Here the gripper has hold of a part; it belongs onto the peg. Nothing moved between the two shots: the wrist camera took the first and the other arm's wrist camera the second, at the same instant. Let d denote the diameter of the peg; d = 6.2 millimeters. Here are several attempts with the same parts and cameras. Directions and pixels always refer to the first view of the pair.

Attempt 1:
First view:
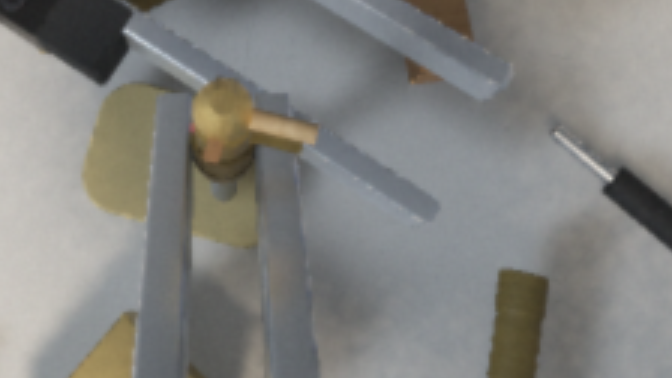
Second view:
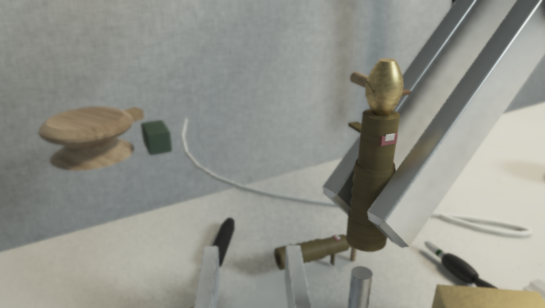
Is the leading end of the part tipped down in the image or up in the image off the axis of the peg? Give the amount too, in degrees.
0°

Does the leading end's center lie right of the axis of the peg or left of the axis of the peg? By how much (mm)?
0.0 mm

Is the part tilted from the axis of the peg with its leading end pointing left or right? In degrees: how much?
0°
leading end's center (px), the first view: [223, 152]

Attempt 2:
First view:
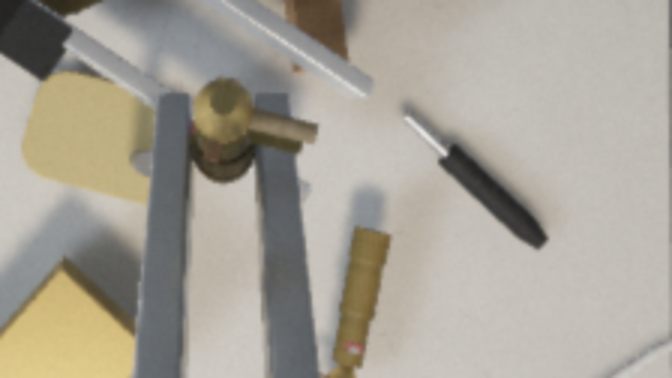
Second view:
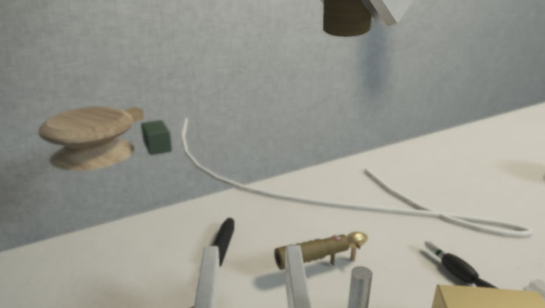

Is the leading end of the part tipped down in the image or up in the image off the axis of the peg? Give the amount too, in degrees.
down, 8°

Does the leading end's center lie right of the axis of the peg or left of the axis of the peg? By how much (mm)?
right, 10.3 mm

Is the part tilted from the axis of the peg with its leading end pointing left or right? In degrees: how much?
right, 7°
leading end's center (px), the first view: [223, 152]

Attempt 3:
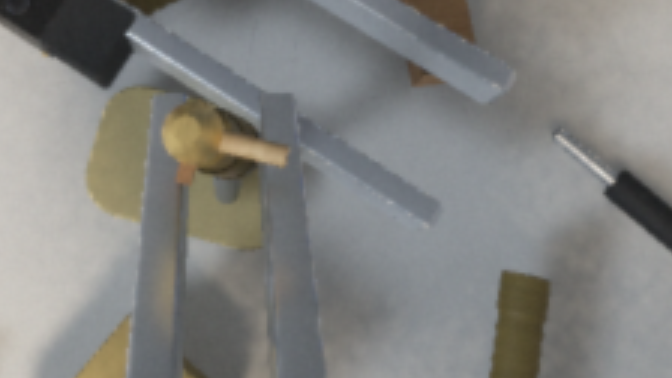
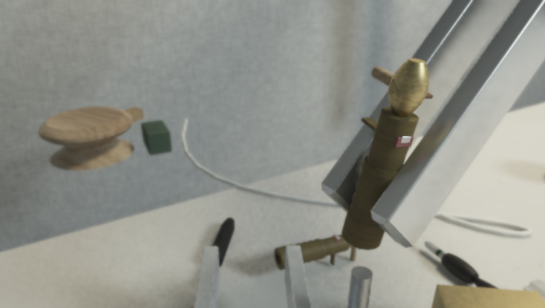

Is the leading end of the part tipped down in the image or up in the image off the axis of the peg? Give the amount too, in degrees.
up, 5°

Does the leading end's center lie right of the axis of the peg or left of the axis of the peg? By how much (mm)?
right, 0.9 mm

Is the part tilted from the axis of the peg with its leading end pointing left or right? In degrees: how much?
right, 7°
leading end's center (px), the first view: [232, 148]

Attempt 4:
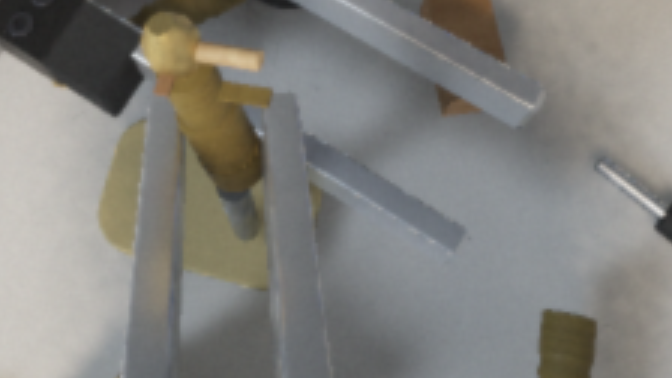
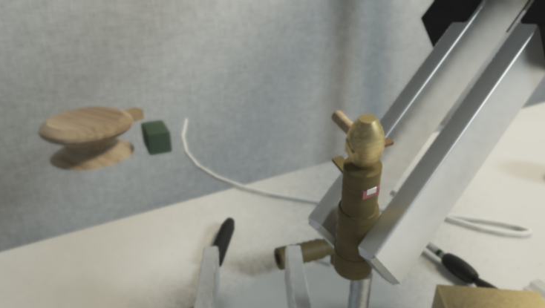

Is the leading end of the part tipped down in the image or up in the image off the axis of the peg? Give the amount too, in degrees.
down, 11°

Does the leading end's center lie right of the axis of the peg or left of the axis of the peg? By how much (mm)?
right, 1.0 mm

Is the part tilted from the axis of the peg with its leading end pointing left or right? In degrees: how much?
right, 9°
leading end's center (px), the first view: [237, 162]
